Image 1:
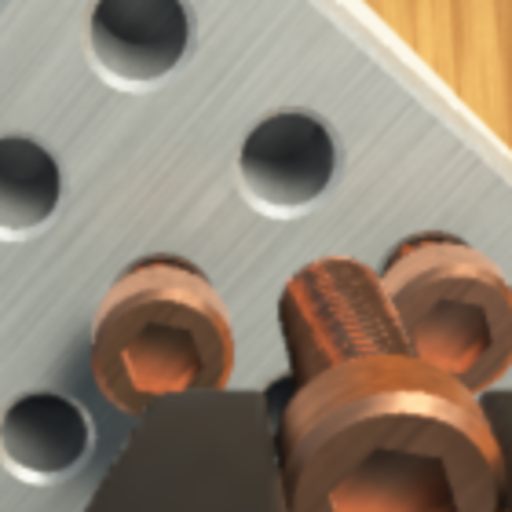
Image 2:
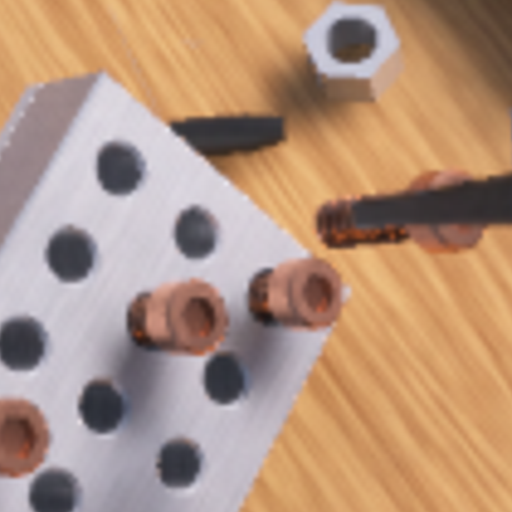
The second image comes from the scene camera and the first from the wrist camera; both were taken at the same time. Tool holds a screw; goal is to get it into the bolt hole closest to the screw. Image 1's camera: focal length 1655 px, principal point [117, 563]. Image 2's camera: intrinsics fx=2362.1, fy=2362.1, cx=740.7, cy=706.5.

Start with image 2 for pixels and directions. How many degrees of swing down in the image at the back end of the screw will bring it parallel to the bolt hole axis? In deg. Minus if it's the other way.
0
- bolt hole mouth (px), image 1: [288, 162]
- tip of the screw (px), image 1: [333, 307]
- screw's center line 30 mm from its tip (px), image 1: [391, 494]
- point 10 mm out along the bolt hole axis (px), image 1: [297, 193]
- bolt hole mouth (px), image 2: [197, 235]
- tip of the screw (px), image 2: [332, 224]
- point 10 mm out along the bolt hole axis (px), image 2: [232, 231]
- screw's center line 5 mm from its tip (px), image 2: [351, 222]
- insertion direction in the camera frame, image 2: [-0.74, -0.07, 0.67]
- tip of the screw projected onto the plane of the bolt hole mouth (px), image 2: [199, 240]
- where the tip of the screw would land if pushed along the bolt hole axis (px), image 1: [291, 170]
